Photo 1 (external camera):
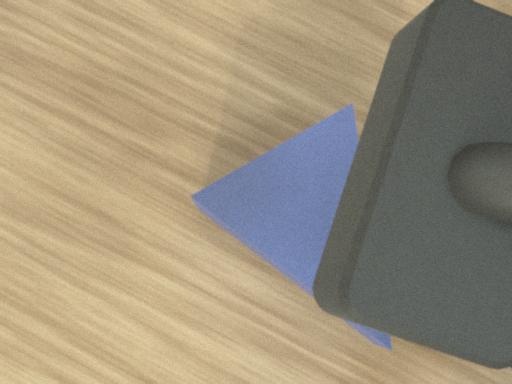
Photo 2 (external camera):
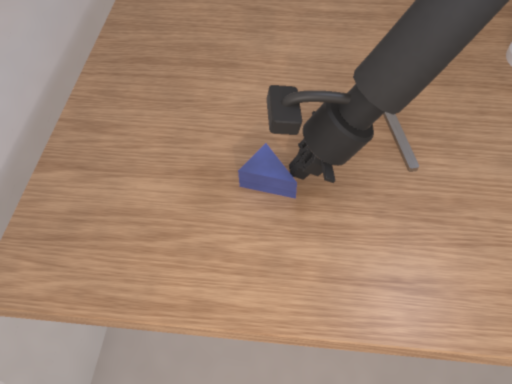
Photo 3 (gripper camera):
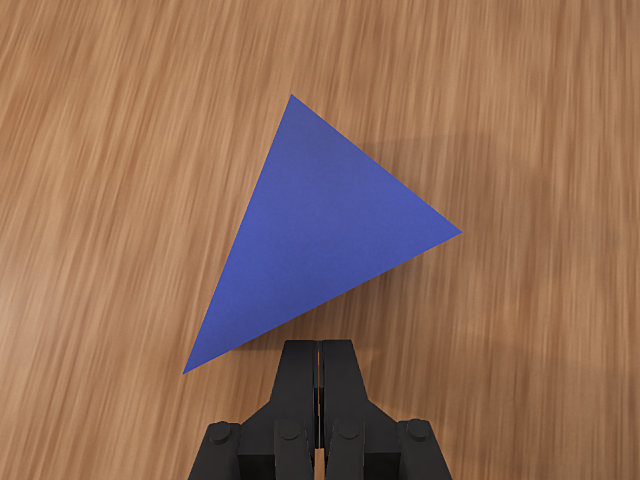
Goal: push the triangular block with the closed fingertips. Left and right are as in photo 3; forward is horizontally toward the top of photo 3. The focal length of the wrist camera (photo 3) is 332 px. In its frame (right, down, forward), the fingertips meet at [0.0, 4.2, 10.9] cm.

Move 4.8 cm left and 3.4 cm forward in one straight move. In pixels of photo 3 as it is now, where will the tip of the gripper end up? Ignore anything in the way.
[177, 265]

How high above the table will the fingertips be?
1.6 cm

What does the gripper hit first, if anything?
The triangular block

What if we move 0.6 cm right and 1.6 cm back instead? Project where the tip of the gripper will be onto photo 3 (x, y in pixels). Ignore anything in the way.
[336, 420]

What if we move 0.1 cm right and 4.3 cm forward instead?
[321, 239]

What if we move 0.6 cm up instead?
[318, 373]
